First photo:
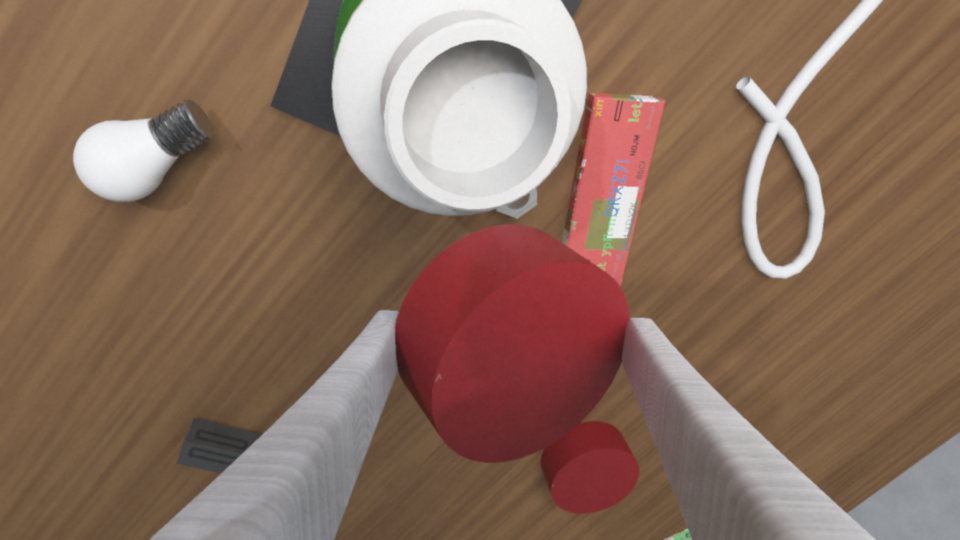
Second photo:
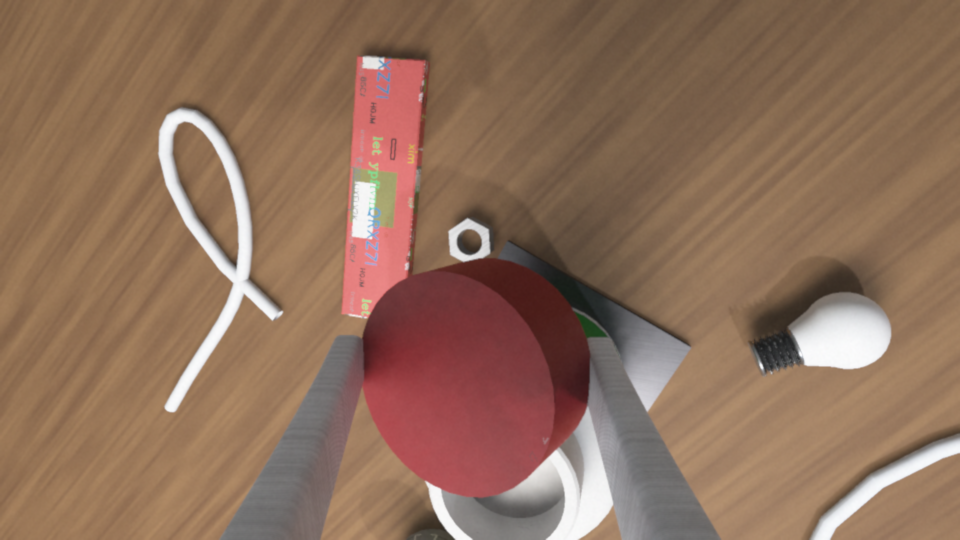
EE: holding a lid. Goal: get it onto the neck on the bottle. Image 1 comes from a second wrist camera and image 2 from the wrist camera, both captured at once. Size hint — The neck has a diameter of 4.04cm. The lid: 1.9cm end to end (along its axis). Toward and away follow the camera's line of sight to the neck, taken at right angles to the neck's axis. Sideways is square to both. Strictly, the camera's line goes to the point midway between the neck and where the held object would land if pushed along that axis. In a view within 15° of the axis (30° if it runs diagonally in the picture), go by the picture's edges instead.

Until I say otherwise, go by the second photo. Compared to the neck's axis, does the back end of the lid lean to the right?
no
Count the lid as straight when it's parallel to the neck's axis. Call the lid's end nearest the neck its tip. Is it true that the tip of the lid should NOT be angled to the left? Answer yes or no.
no
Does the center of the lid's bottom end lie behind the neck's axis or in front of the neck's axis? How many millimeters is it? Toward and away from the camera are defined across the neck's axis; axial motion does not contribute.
37.7 mm in front
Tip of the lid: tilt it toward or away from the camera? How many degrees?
Away, 7.8°
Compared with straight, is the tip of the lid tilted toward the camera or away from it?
The tip is tilted 7.8° toward the camera.
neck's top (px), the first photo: (481, 123)
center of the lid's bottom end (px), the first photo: (489, 321)
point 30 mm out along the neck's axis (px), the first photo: (516, 173)
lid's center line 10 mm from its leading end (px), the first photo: (513, 344)
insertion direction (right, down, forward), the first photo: [-0.18, -0.49, 0.85]
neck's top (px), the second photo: (501, 492)
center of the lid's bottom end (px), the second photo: (495, 359)
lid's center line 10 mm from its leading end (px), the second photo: (471, 372)
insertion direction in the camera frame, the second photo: [0.24, -0.17, 0.95]
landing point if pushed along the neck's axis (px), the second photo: (506, 342)
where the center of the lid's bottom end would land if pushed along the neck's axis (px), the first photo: (478, 289)
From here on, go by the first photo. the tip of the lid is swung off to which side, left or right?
left
